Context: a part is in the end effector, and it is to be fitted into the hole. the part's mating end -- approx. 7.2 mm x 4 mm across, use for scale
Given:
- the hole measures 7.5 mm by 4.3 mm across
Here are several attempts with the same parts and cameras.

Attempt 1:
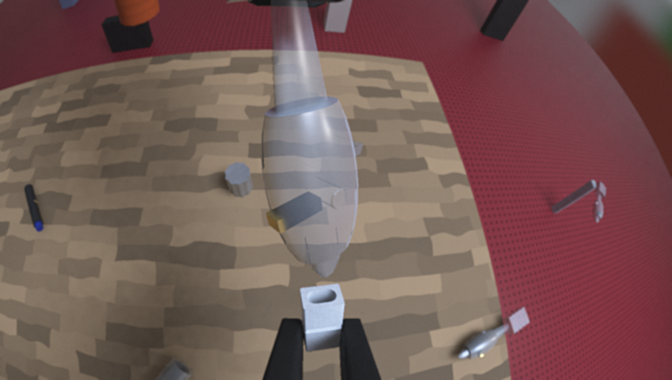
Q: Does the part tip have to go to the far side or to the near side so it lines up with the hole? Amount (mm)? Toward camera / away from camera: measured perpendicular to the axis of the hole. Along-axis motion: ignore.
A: Far side, 0.9 mm
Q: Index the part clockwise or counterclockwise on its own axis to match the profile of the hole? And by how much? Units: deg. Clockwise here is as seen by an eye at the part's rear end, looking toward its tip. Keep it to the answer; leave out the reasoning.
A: Clockwise, 30°
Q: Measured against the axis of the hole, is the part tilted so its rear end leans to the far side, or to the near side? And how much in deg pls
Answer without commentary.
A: 0°
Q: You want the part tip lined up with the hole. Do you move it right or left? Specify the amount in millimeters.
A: Left, 1.1 mm
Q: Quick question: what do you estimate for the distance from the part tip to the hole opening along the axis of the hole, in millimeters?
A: 9.7 mm

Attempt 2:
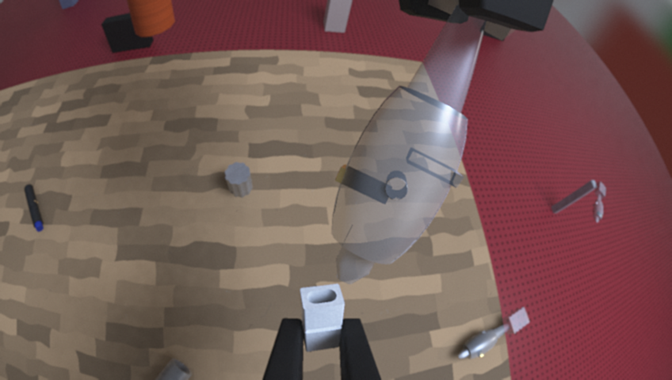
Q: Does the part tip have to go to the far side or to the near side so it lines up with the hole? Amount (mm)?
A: Far side, 6.8 mm
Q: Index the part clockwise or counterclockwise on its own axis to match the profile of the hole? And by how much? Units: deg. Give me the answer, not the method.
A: Counterclockwise, 28°
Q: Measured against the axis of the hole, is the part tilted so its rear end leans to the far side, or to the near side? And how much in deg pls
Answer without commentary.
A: Far side, 13°
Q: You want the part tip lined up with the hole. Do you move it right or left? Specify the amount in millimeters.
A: Left, 4.8 mm
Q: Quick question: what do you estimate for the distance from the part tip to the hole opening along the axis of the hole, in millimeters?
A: 14.3 mm

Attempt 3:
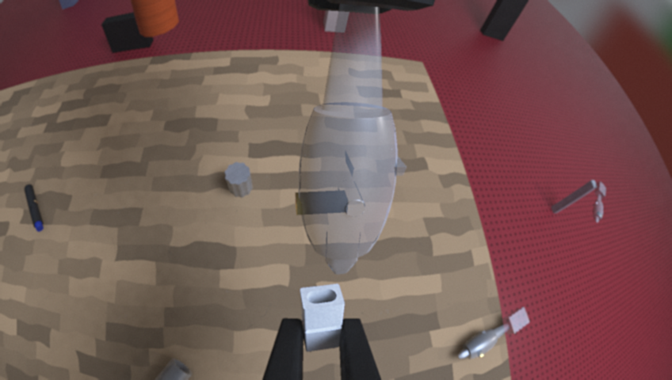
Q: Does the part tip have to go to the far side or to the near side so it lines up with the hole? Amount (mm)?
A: Near side, 0.9 mm
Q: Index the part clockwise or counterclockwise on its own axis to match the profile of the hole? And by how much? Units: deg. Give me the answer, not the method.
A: Counterclockwise, 3°
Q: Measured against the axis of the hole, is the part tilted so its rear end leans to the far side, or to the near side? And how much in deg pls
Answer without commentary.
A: 0°
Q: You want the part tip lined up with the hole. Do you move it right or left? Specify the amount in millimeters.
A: Left, 4.1 mm
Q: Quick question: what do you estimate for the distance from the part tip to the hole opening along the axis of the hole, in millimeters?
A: 8.7 mm

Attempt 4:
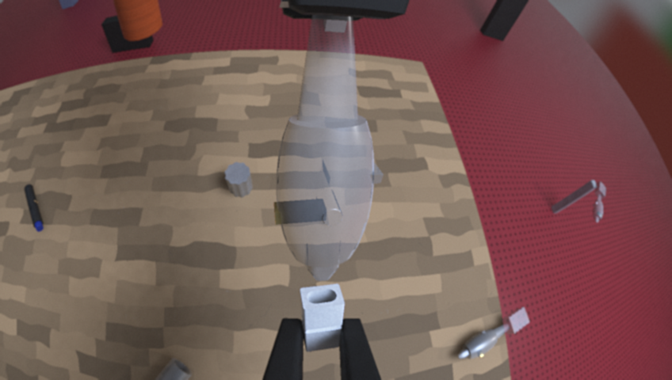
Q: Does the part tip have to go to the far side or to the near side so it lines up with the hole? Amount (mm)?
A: 0.0 mm
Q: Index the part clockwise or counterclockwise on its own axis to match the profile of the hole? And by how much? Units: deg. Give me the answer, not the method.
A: 0°
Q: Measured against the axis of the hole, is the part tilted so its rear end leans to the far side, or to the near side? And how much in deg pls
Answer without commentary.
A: 0°
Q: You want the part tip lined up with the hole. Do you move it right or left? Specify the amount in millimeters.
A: 0.0 mm
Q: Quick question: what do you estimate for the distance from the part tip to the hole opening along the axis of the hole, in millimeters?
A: 7.0 mm

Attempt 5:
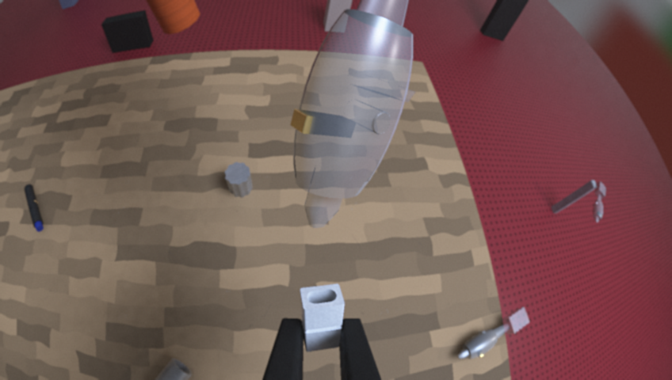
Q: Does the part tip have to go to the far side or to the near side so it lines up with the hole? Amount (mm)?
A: Far side, 2.5 mm
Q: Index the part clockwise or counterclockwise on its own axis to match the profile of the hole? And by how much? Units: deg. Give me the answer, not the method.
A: Clockwise, 24°
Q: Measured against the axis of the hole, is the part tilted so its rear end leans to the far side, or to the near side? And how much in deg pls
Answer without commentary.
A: Far side, 6°
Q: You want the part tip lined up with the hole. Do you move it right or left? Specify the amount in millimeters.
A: Right, 1.5 mm
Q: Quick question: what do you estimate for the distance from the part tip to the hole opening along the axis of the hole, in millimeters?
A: 24.7 mm

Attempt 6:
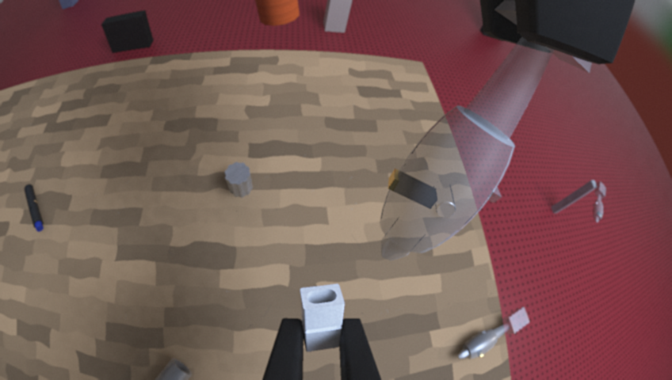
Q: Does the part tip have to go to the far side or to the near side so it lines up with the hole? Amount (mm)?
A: Near side, 5.4 mm
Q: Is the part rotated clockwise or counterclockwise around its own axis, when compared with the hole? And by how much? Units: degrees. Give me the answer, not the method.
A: Clockwise, 22°
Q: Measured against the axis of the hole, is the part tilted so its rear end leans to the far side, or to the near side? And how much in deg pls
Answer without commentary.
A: Near side, 6°
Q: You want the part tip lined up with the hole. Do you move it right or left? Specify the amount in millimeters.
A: Left, 14.5 mm
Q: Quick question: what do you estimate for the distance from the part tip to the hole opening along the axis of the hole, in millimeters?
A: 11.4 mm

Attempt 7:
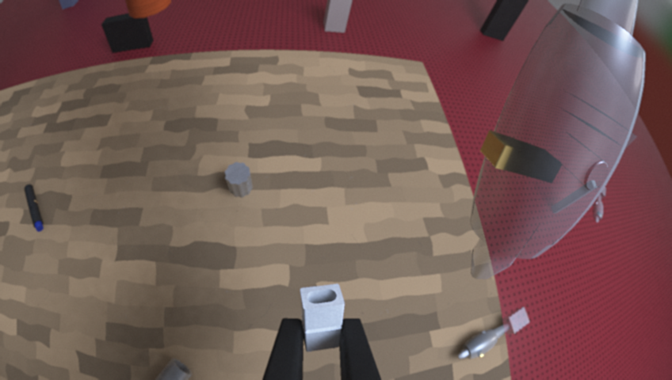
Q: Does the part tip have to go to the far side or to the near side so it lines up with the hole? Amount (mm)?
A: Far side, 11.7 mm
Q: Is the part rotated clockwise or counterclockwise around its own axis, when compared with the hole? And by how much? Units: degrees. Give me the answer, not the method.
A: Clockwise, 10°
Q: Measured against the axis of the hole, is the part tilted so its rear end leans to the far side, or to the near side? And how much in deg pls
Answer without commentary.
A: Near side, 1°
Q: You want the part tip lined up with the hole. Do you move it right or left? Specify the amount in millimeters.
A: Left, 28.6 mm
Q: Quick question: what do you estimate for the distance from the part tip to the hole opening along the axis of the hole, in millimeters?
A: 28.6 mm

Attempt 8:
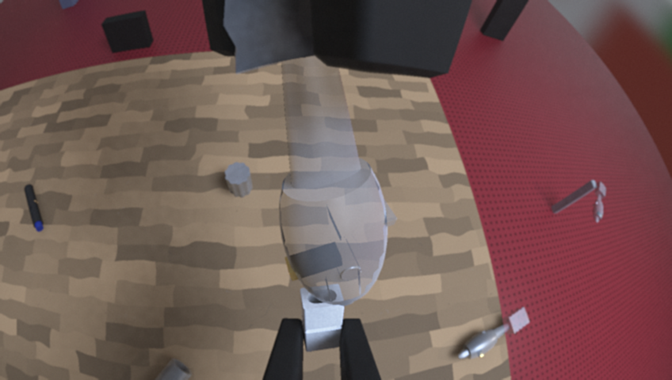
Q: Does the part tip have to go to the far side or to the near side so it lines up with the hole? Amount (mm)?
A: Far side, 3.4 mm
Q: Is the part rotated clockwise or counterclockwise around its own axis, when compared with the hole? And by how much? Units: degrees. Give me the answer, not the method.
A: Counterclockwise, 6°
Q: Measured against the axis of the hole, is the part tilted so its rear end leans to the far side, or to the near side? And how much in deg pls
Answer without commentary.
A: Near side, 11°
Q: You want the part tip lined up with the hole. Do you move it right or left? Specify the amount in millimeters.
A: Left, 6.1 mm
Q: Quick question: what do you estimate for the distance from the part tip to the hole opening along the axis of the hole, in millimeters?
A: 2.8 mm
